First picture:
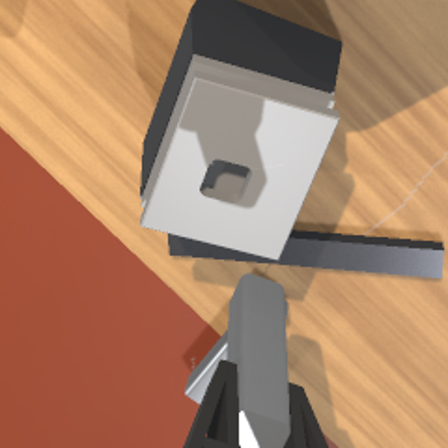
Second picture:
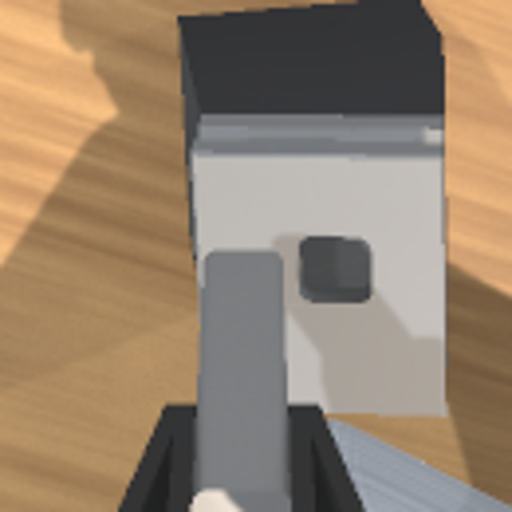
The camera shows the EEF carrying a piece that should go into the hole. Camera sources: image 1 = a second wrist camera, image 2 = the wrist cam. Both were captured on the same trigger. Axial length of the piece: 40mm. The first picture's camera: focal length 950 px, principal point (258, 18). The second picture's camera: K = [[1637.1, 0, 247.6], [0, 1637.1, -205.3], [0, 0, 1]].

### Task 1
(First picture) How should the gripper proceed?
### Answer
Tilt the piece's back end 4.2° right and 5.4° to the far side, pivoting on its tip. Roll it 2.5° counterclockwise, as seen from its back end. Shift the piece 4 mm left and 14 mm to the near side. Then slide it straight in.
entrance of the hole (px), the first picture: (225, 181)
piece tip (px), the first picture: (256, 297)
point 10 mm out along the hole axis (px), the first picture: (228, 207)
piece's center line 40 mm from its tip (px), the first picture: (256, 437)
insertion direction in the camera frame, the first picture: [-0.08, -0.39, 0.92]
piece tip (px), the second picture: (243, 284)
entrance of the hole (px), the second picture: (334, 270)
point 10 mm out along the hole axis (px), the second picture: (330, 311)
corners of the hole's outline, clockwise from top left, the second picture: (296, 236), (371, 237), (372, 304), (299, 302)
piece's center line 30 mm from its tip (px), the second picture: (242, 456)
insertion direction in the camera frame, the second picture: [0.11, -0.26, 0.96]
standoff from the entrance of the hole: 23 mm
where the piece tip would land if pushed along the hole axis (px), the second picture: (261, 193)
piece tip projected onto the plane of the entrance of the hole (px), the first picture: (248, 232)
